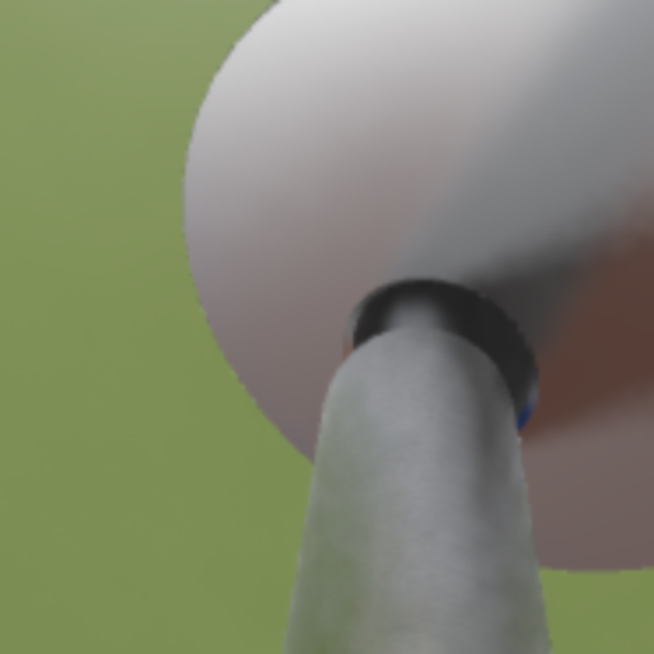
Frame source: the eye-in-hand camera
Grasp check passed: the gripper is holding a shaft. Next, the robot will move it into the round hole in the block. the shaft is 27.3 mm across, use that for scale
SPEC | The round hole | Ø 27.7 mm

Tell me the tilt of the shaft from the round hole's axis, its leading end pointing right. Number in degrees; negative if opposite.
-9
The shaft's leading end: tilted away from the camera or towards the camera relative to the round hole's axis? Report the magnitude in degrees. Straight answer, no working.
21 deg away
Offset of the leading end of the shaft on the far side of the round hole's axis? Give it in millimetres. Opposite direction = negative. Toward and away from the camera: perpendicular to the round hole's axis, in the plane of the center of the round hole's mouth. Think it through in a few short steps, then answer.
Leading end at (418, 423), round hole at (438, 366)
Gap along the axis ≈ 11.2 mm
Pushed straight in, it lands at (438, 372)
Its miss has a component of 5.4 px away from the camera
Scale that way ≈ 5.43 px/mm
Offset = 5.4 / 5.43 = 1.0 mm
=> 1.0
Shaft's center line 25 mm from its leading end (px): (418, 510)
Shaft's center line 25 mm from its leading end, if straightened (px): (365, 559)
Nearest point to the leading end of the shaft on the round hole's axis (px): (418, 417)
